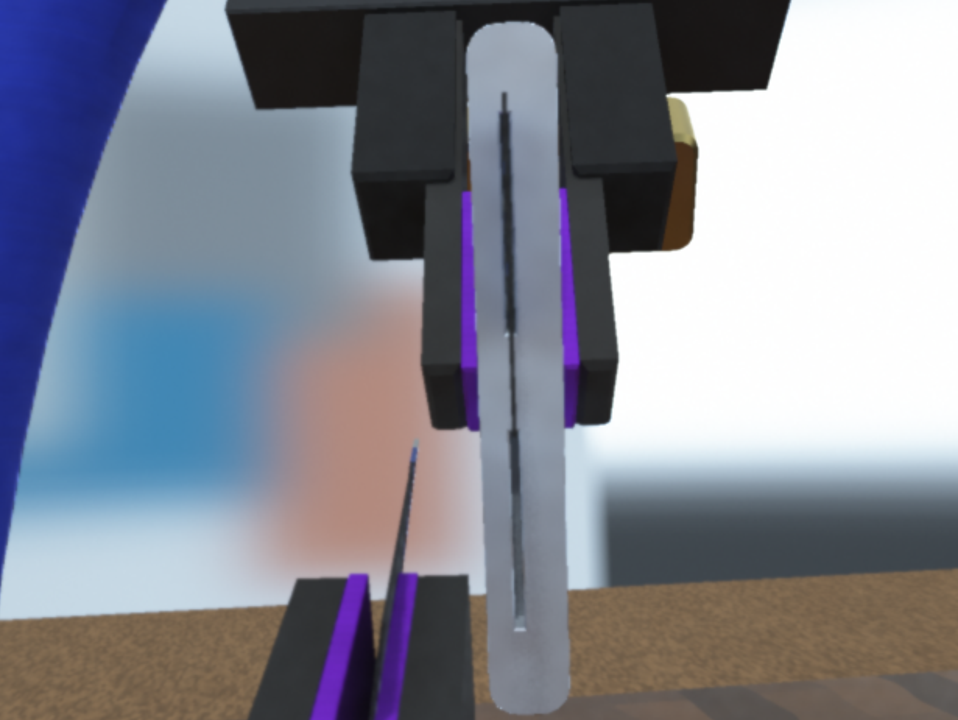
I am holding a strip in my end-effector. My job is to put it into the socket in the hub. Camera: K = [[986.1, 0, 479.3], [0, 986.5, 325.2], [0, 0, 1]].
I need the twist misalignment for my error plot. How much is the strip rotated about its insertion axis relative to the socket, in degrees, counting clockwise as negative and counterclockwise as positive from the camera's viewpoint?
-9°

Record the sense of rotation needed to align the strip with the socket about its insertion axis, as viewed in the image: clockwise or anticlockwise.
anticlockwise

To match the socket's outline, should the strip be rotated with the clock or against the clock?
against

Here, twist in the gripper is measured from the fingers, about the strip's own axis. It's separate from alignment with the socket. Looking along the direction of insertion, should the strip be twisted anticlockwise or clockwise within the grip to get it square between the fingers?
anticlockwise

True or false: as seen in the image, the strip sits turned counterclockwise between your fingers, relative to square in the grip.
False

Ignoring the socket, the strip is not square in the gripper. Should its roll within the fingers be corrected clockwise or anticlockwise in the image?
Anticlockwise

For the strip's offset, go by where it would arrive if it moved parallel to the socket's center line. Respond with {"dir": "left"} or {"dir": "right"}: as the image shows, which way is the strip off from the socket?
{"dir": "left"}

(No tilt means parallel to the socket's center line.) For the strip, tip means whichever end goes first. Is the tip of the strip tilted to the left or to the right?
The tip is tilted to the left.

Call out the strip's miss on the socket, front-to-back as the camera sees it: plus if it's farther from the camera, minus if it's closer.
+2.2 mm

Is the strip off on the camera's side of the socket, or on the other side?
the other side
